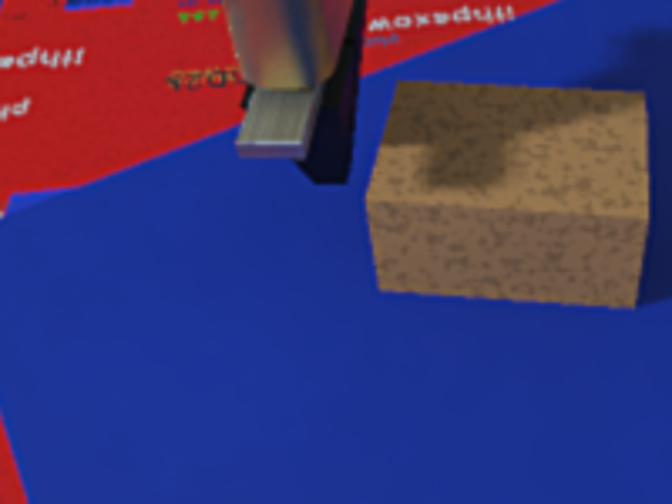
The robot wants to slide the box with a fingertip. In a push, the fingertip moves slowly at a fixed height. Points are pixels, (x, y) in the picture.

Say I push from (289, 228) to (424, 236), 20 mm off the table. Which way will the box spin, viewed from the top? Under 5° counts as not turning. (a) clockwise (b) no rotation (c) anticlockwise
c
